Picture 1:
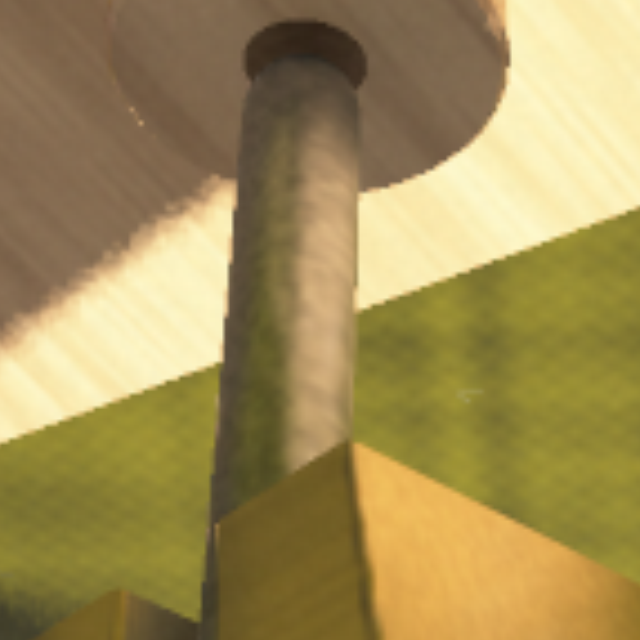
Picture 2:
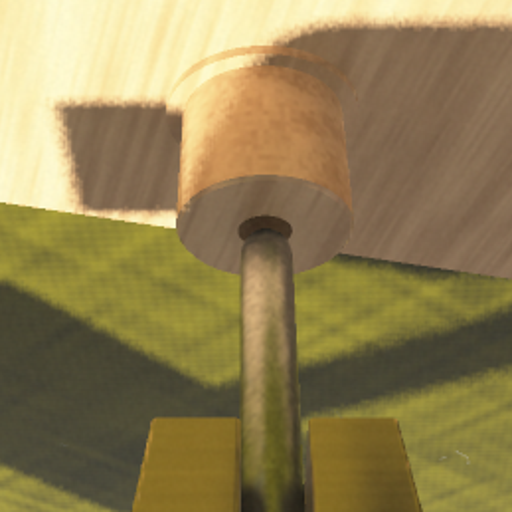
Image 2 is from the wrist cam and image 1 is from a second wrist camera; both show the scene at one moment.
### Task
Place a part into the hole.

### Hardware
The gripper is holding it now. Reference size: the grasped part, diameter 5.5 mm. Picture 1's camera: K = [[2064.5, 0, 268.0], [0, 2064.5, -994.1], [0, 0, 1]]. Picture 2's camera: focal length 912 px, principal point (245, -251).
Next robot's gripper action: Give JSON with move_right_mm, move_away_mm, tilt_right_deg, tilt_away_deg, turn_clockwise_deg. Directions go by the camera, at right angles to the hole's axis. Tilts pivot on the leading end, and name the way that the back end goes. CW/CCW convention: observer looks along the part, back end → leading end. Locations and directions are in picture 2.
{"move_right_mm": -0.1, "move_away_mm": 0.0, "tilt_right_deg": 0, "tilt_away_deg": 0, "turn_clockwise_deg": 0}
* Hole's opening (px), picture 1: (305, 63)
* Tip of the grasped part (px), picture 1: (304, 68)
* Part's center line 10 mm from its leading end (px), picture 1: (292, 274)
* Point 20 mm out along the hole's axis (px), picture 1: (280, 519)
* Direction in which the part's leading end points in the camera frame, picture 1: [0.06, -0.42, 0.91]
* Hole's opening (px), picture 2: (265, 231)
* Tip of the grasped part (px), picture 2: (265, 232)
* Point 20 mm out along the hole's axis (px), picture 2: (269, 450)
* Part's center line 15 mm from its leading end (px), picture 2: (269, 389)
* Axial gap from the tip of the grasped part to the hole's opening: 0.2 mm
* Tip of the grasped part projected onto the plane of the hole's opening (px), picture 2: (265, 231)
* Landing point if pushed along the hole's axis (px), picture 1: (304, 65)
